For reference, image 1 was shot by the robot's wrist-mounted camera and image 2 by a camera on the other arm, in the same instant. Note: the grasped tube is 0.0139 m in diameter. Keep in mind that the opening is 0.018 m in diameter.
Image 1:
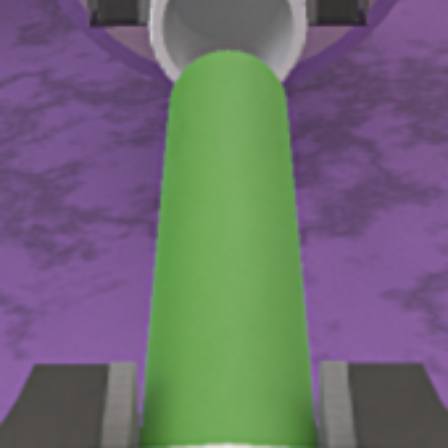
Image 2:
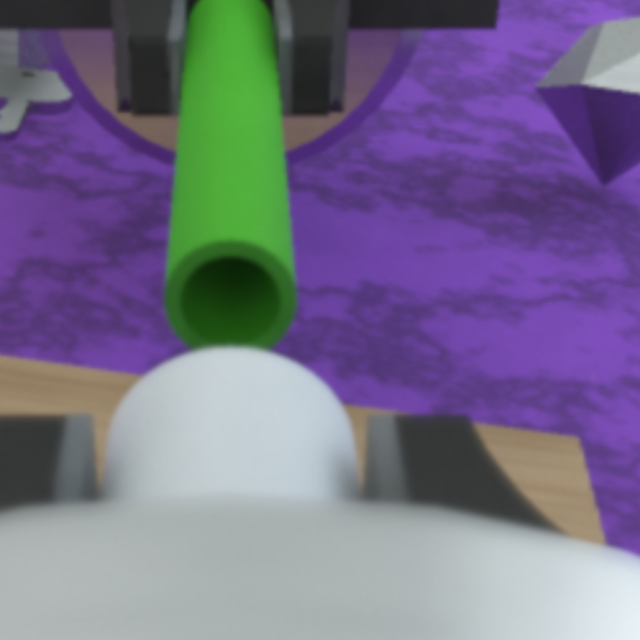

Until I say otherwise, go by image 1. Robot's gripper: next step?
It's lined up and straight, so slide it straight in.
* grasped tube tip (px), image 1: [228, 108]
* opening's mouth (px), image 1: [227, 28]
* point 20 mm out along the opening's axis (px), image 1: [228, 81]
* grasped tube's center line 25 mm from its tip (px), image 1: [228, 199]
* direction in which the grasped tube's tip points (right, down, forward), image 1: [0.01, -0.59, 0.80]
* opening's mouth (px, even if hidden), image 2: [230, 454]
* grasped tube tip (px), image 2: [230, 302]
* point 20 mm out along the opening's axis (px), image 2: [230, 342]
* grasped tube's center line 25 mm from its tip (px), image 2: [230, 205]
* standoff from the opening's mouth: 29 mm
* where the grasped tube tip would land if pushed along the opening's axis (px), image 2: [230, 454]
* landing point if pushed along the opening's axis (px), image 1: [227, 28]
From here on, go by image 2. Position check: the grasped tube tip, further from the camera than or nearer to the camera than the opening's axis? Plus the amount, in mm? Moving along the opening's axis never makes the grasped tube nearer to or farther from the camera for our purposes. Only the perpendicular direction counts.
0 mm
